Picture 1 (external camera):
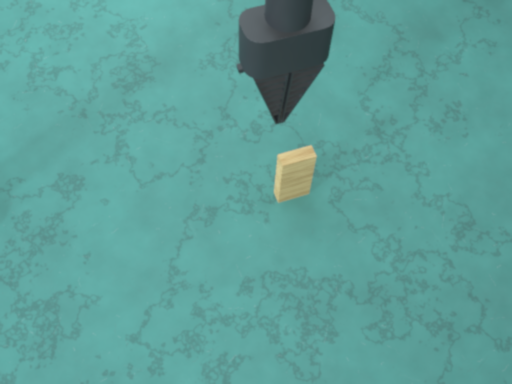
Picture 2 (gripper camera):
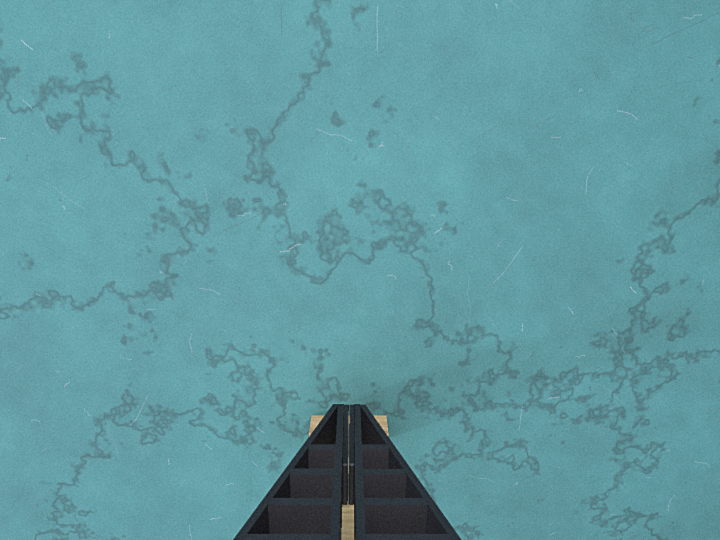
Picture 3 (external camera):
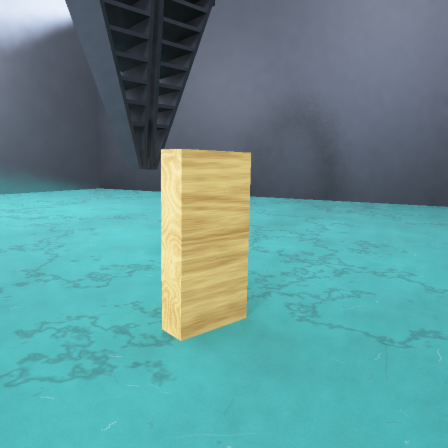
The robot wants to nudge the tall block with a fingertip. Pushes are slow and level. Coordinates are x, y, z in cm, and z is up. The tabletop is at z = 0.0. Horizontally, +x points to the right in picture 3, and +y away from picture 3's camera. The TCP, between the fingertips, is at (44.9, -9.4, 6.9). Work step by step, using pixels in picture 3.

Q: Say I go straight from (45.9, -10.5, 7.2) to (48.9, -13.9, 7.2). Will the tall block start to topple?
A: Center of mass: (206, 240)
Path: (156, 163) to (213, 163)
The push is 7.2 cm up, and the edge of the base is 0.7 cm past the center of mass.
Tipping takes table friction over about 0.1, and most tables have more.
Answer: Yes.
